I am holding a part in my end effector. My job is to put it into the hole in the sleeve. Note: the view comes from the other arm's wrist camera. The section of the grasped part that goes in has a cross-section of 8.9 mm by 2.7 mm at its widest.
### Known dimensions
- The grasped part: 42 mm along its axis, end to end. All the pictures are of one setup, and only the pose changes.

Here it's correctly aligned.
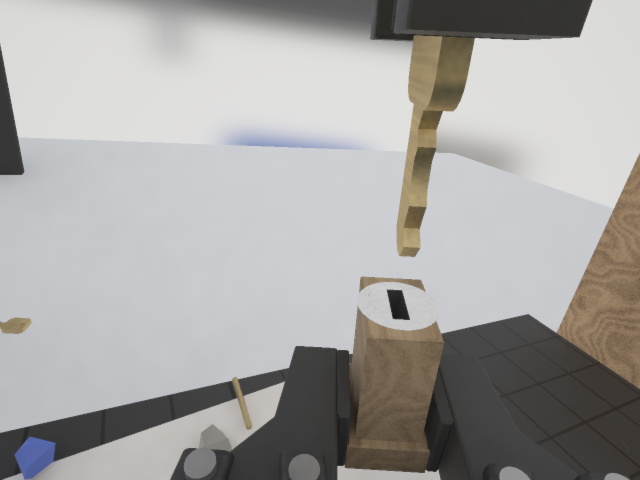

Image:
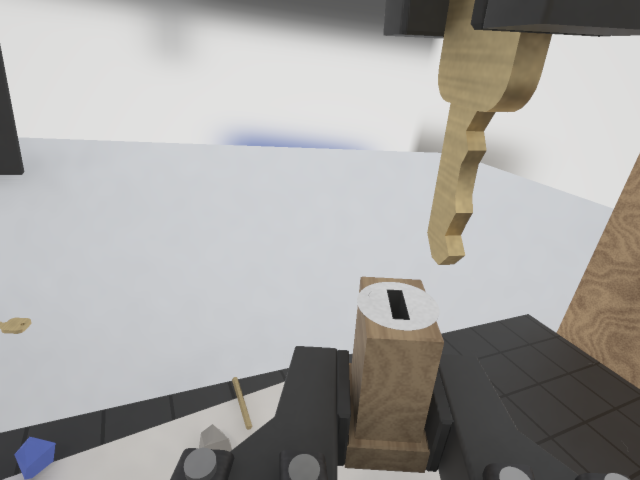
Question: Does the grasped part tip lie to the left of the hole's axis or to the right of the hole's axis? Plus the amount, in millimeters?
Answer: right, 6 mm
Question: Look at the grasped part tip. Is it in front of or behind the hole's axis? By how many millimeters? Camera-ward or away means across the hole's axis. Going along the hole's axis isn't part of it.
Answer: in front, 2 mm
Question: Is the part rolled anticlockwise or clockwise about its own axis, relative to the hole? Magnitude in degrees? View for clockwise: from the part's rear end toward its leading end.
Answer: anticlockwise, 10.9 degrees
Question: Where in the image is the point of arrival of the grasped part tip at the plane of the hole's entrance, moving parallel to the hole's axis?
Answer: (431,316)

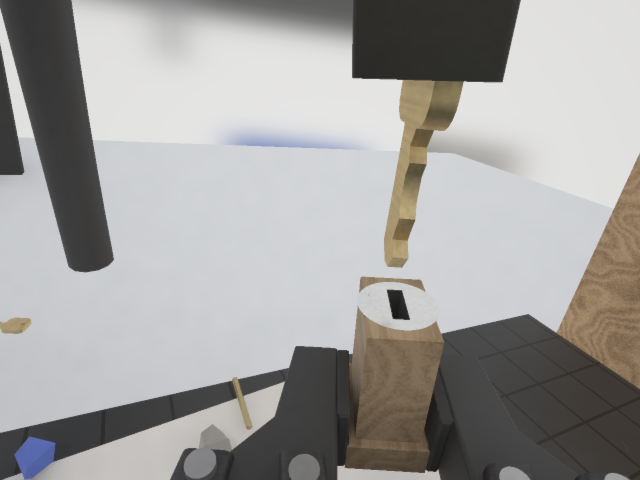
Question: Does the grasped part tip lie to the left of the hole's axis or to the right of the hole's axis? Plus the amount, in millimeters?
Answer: left, 2 mm
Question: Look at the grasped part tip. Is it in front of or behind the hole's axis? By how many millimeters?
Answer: behind, 1 mm
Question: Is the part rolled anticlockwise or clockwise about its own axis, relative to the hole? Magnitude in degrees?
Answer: anticlockwise, 3.2 degrees
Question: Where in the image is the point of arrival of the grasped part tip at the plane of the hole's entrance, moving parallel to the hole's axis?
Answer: (388,298)

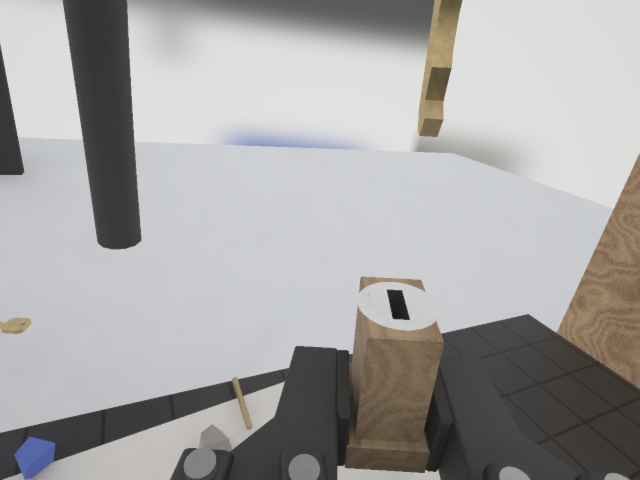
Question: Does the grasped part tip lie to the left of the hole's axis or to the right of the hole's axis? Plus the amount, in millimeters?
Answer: 0 mm
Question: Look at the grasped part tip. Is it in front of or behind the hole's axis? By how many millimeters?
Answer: behind, 3 mm
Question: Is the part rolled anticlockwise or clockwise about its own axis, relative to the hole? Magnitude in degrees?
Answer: clockwise, 5.0 degrees
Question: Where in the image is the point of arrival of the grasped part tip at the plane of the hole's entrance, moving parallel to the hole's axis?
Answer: (401,295)

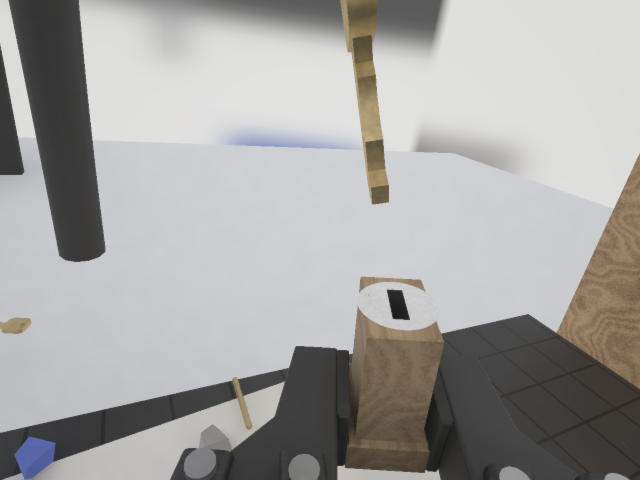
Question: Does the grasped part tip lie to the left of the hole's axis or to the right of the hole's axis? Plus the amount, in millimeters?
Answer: left, 5 mm
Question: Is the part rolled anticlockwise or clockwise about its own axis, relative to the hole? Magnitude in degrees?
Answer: clockwise, 0.4 degrees
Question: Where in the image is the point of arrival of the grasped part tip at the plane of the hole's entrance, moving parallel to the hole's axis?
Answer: (368,302)

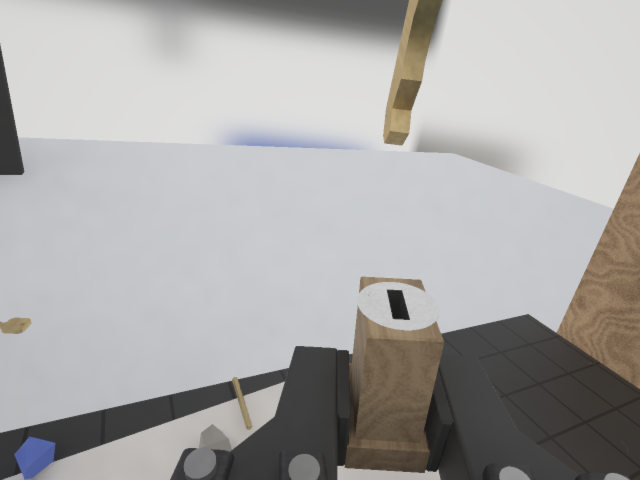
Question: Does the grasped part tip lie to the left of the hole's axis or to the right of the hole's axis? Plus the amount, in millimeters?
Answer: left, 4 mm
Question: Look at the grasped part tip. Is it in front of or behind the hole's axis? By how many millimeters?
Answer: in front, 1 mm
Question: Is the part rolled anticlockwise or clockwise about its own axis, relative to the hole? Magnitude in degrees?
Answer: clockwise, 0.6 degrees
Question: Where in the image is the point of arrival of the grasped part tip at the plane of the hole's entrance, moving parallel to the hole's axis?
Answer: (372,304)

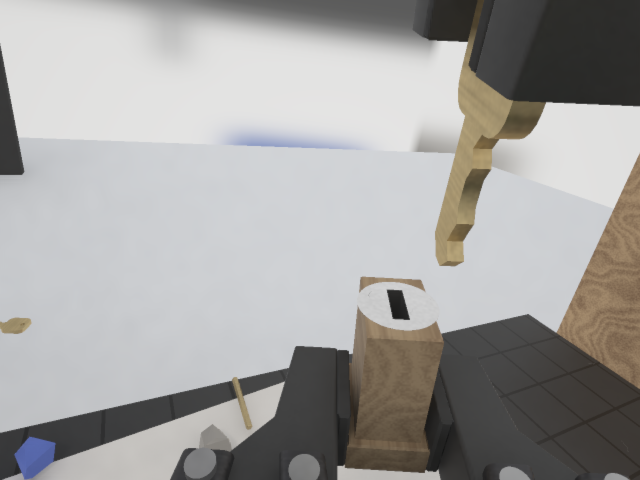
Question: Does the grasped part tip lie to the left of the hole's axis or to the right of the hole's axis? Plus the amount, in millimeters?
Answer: right, 7 mm
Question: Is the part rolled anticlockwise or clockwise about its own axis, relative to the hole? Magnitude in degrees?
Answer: anticlockwise, 2.4 degrees
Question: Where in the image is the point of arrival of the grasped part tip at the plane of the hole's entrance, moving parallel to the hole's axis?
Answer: (435,306)

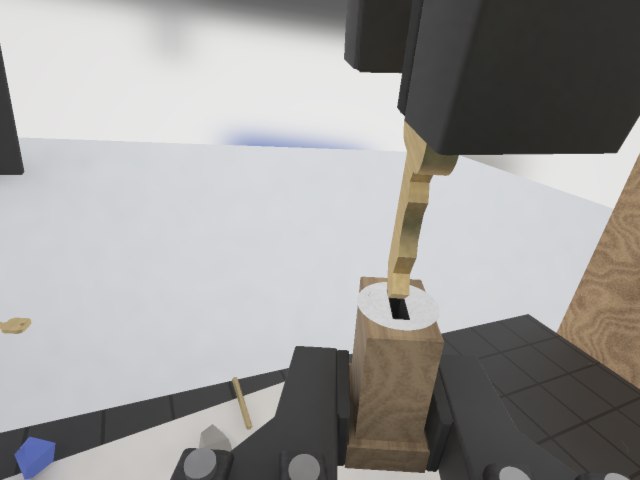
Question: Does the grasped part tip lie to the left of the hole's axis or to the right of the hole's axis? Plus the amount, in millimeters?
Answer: left, 1 mm
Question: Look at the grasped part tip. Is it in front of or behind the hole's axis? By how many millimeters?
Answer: in front, 5 mm
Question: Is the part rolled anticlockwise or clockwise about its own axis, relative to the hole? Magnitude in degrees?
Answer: clockwise, 1.6 degrees
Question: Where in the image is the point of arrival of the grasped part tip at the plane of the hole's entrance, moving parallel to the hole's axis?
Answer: (391,318)
